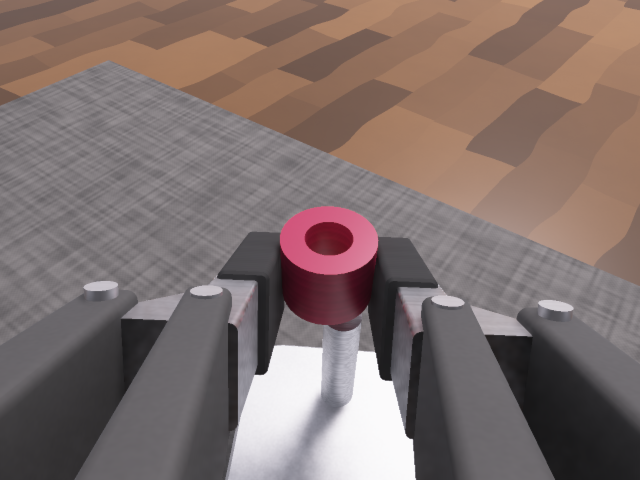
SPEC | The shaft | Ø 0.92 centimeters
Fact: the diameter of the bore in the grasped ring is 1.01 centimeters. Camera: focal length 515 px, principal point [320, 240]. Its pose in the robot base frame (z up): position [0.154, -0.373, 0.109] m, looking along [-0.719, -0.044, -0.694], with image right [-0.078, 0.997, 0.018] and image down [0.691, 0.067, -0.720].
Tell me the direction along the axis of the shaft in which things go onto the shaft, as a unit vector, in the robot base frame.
[0.00, 0.00, -1.00]

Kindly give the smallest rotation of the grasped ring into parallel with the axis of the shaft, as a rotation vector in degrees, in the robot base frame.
[0, 0, 0]

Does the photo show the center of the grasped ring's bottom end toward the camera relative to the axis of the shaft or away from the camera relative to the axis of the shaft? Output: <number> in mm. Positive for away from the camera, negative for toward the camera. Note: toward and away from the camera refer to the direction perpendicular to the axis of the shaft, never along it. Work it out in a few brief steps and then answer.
Lower end at [326, 289], shaft at [342, 315]
Gap along the axis ≈ 8.6 mm
Pushed straight on, it lands at [325, 313]
Its miss has a component of 1.1 px away from the camera
Scale that way ≈ 3.34 px/mm
Offset = 1.1 / 3.34 = 0.3 mm
=> 0.3

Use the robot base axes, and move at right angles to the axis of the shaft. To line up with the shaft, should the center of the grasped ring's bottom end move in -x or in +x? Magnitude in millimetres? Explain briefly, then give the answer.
Move right ≈ 4.1 mm, along [-0.01, 1.00, 0.00]
Move away from the camera ≈ -0.3 mm, along [-1.00, -0.01, 0.00]
x: 4.1 × -0.01 + -0.3 × -1.0 = 0.3 mm
=> 0.3 mm +x

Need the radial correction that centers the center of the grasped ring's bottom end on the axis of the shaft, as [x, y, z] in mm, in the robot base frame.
[0.3, 4.1, 0.0]

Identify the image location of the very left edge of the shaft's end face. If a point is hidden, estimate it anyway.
[323, 314]

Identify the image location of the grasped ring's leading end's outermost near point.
[324, 325]

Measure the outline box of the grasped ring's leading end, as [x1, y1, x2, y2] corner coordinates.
[282, 258, 370, 325]

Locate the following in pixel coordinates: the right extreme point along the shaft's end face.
[362, 316]

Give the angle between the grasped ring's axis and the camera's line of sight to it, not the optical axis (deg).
41

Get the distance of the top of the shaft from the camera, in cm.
12.4 cm

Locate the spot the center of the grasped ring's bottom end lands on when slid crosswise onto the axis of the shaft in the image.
[344, 292]

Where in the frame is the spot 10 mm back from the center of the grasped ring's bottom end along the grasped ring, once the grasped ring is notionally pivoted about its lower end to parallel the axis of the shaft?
[328, 259]
